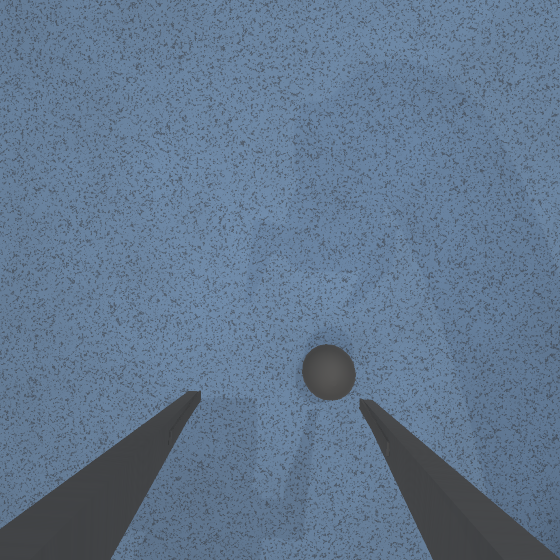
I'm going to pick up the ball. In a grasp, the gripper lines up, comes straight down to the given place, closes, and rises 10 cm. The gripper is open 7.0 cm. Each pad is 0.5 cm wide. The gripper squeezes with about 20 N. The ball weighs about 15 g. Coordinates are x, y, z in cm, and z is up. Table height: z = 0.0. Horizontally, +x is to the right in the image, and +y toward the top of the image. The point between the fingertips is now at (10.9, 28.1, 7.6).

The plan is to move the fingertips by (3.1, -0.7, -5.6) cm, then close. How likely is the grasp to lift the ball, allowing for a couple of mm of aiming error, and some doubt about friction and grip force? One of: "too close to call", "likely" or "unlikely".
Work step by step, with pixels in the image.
Open fingertips: (275, 364) and (377, 369)
Their height above the table: 2.0 cm
Way in: clear.
The fingers overlap it by 1.6 cm from their tips.
Width at the pads: 3.5 cm
Once gripped, the pads press on it about 10° from head-on.
Weight: about 15 g
Center of mass: (328, 371), 0.4 cm horizontally from the middle of where it's gripped
The pads can hold that.
Answer: likely
